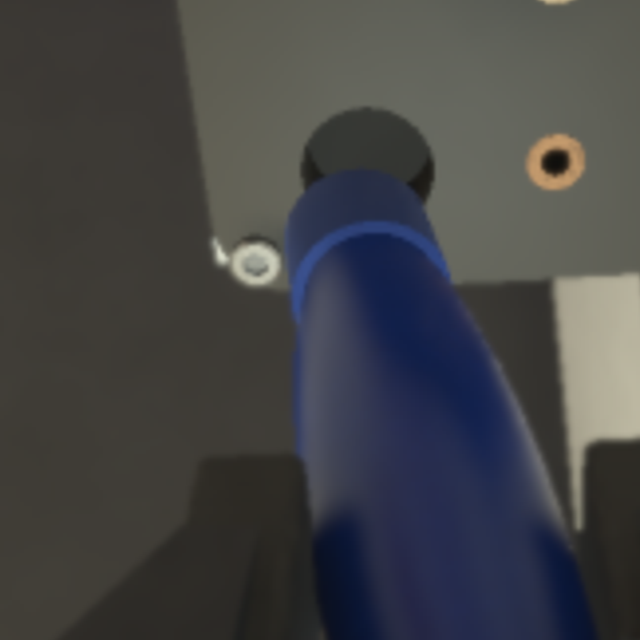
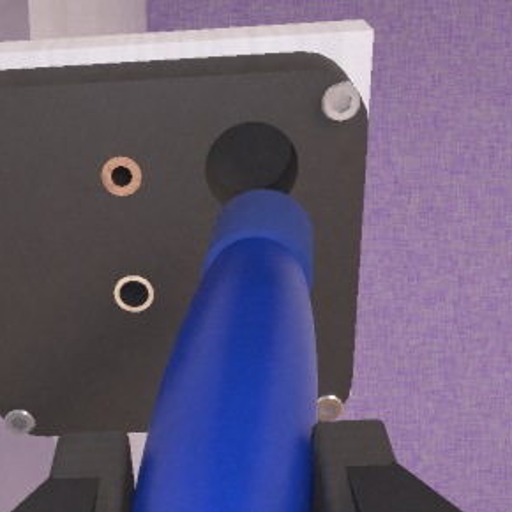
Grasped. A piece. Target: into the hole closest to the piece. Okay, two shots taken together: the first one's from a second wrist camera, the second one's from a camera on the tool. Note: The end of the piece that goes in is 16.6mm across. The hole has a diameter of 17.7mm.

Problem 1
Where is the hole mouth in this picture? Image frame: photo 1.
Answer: [367, 172]
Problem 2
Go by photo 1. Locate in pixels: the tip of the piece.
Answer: [357, 236]
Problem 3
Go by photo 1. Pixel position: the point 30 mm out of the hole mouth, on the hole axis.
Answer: [361, 278]
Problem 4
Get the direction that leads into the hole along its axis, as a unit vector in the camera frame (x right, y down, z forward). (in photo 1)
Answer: [0.01, -0.56, 0.83]
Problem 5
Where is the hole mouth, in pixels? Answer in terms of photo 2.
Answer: [251, 169]
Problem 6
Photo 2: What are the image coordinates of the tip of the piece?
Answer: [263, 235]
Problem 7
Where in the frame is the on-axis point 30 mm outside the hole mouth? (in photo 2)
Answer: [262, 229]
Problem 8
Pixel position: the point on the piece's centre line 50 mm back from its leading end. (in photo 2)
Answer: [235, 416]
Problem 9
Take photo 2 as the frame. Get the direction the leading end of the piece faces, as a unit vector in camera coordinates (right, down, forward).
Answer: [0.14, -0.60, 0.79]
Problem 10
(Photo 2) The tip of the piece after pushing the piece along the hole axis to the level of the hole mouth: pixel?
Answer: [253, 184]
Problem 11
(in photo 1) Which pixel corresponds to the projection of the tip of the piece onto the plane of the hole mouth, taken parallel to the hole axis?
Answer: [362, 151]
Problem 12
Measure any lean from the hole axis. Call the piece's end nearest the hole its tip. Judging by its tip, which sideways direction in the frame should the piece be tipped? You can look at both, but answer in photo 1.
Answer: Right
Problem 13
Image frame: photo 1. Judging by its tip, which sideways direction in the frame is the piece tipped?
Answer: Left
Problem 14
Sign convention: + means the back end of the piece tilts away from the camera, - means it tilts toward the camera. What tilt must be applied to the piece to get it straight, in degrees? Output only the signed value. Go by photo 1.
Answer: +3
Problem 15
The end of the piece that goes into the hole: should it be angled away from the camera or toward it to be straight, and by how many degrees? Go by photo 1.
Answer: Toward the camera, 3°
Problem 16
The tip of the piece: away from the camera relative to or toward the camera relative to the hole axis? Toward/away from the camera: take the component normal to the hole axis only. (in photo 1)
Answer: toward
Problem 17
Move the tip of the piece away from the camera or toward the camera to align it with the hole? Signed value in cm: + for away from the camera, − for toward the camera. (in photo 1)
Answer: +0.29
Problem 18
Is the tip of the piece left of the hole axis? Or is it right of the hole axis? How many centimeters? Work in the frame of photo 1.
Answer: left, 0.08 cm
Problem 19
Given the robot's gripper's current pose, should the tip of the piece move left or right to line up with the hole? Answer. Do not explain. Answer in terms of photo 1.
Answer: right
